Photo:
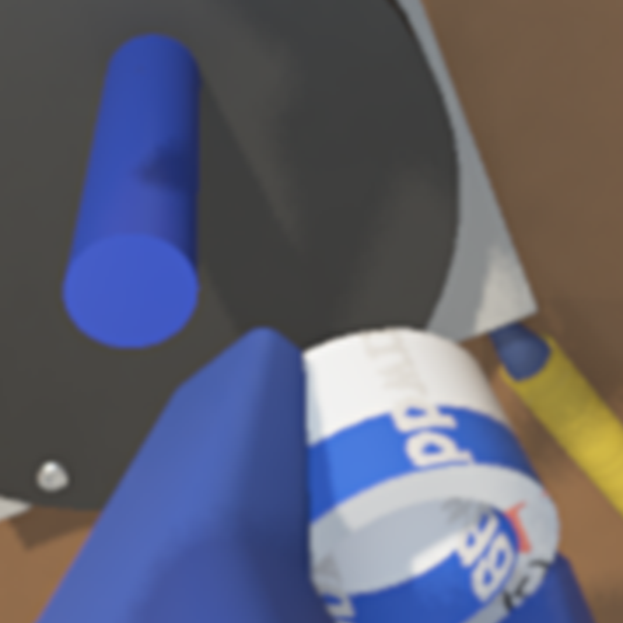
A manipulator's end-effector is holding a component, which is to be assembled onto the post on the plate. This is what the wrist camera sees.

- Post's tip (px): (131, 291)
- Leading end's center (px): (354, 438)
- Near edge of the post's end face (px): (128, 233)
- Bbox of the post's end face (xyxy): [64, 233, 196, 346]
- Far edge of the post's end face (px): (134, 346)
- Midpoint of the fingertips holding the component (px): (381, 480)
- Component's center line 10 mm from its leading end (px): (393, 536)
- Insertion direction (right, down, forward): [-0.13, -0.35, 0.93]
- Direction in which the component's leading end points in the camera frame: [-0.32, -0.50, 0.80]

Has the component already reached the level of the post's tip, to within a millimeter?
No
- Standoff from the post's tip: 41.1 mm
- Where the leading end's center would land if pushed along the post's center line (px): (315, 205)
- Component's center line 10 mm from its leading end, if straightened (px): (368, 522)

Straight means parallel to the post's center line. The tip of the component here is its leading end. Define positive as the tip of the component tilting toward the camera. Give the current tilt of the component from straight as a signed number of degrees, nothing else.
10.7

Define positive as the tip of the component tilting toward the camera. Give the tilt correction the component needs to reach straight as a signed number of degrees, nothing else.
-10.7

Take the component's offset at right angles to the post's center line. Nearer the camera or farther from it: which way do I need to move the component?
Farther from it.

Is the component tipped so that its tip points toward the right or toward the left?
Its tip points toward the left.
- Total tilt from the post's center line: 15.7°
